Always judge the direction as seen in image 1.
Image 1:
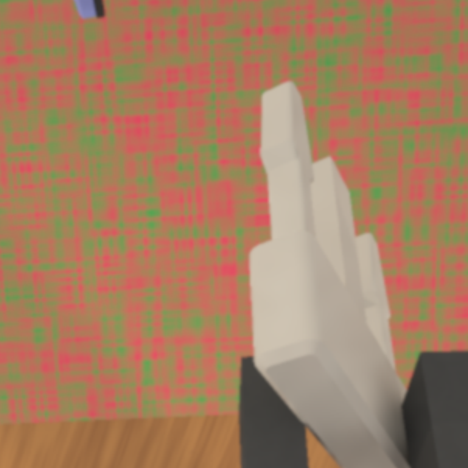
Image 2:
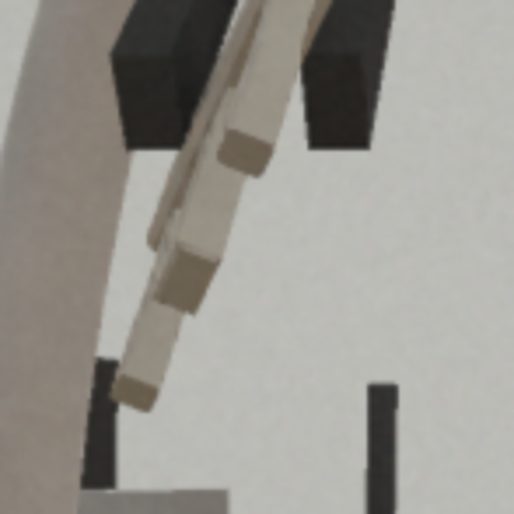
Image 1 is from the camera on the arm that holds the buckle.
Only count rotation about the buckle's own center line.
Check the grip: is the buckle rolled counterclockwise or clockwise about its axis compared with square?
counterclockwise
